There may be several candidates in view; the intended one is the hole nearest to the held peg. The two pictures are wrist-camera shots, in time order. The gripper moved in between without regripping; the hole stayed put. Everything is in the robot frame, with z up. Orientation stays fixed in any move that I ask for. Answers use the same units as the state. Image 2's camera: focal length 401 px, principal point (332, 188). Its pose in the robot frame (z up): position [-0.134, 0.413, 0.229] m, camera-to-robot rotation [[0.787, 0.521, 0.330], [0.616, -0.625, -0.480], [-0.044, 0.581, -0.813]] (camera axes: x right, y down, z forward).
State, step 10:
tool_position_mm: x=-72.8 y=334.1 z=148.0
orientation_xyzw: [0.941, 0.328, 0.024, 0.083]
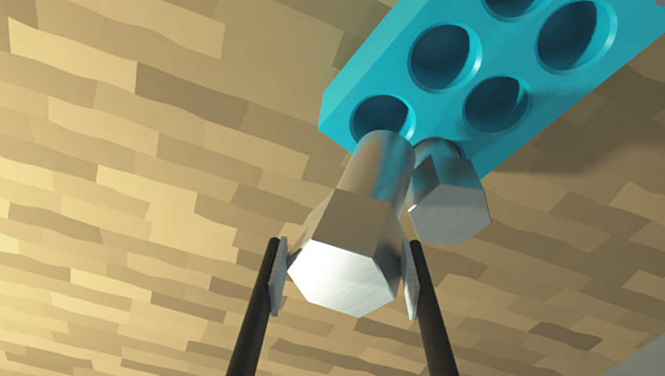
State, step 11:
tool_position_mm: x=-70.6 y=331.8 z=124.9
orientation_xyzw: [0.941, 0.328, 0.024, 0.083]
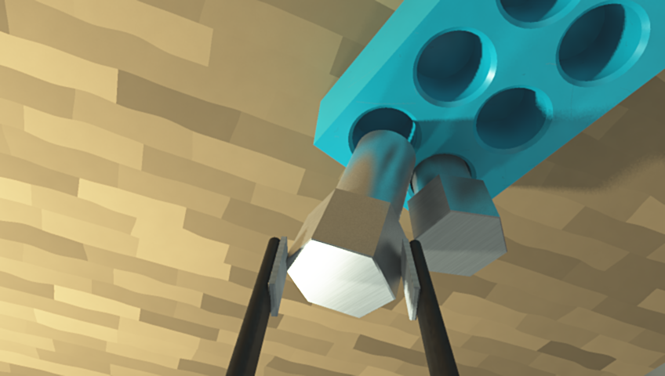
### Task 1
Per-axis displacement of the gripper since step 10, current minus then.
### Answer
x=2.2 y=-2.3 z=-23.1
